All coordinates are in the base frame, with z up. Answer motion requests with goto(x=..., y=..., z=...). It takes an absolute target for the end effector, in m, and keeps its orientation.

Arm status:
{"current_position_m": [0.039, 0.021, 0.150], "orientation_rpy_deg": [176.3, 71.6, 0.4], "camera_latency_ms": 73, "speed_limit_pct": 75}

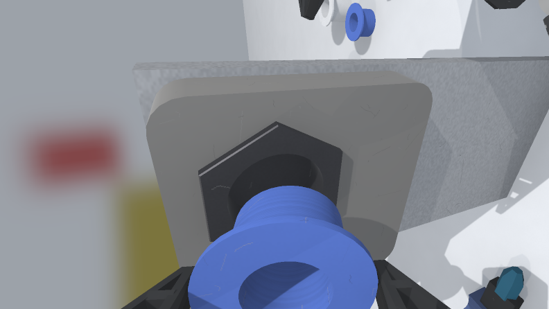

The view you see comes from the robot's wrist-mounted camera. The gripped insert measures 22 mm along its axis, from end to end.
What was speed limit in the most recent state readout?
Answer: 75%

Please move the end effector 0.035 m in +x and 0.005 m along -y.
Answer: goto(x=0.074, y=0.016, z=0.150)
